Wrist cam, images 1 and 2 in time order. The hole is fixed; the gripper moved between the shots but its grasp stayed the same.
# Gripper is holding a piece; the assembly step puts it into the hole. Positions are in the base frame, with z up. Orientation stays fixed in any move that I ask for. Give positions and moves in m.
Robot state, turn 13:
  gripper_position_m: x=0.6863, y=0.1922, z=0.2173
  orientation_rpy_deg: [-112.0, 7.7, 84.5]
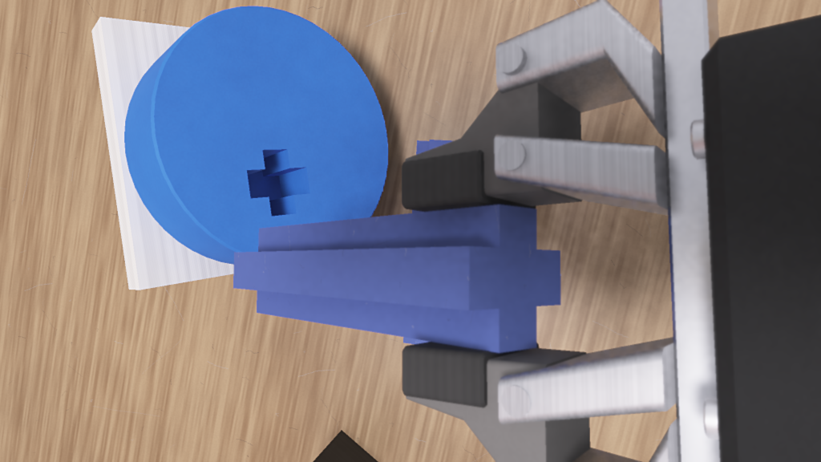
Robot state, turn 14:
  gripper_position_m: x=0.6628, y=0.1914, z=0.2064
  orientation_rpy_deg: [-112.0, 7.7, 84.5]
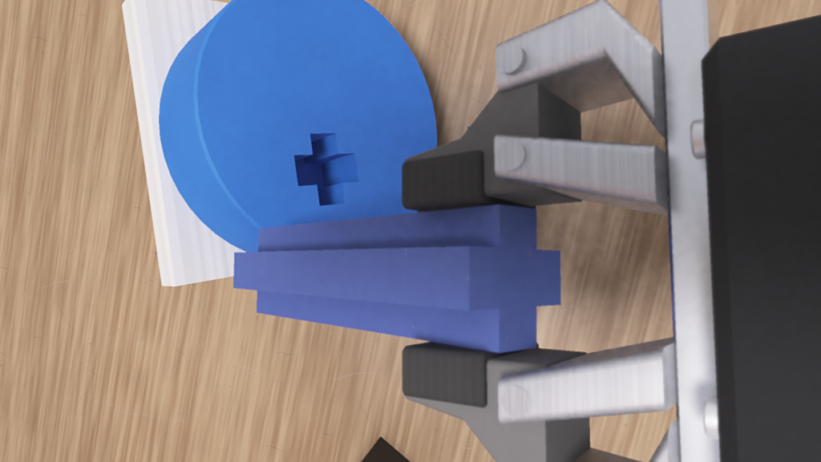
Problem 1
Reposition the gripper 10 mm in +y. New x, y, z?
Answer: x=0.6628, y=0.2014, z=0.2064
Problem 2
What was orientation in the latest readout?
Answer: [-112.0, 7.7, 84.5]
